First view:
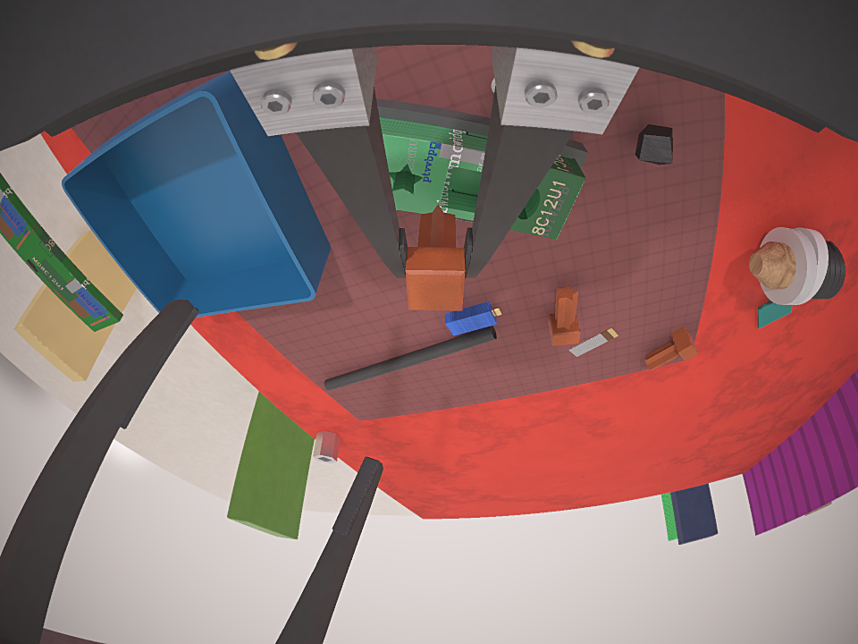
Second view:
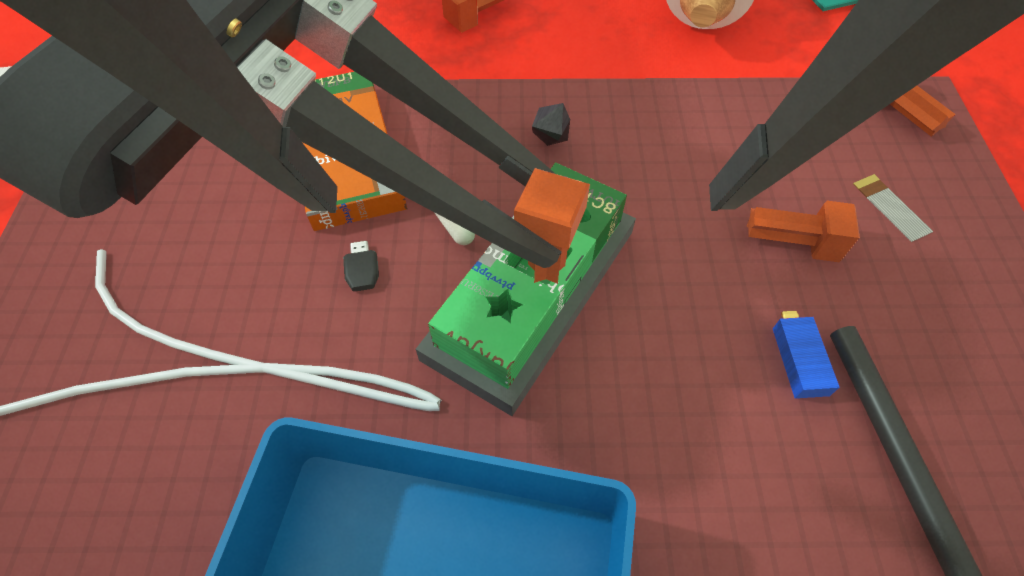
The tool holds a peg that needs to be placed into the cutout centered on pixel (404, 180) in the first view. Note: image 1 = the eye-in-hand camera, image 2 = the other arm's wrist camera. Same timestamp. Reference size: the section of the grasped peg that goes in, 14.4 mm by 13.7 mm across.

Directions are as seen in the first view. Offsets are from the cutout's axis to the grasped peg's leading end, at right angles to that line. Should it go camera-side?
Yes.
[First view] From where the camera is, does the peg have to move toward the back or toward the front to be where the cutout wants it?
front
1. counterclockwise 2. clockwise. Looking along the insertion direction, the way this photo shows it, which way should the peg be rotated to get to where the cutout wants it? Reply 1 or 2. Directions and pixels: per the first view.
2
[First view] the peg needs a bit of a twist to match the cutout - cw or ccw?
cw
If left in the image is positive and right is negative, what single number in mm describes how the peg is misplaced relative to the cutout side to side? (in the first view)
-16 mm
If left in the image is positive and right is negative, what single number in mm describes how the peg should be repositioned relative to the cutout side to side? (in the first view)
+16 mm
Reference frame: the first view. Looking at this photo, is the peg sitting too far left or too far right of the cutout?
It's sitting too far right.
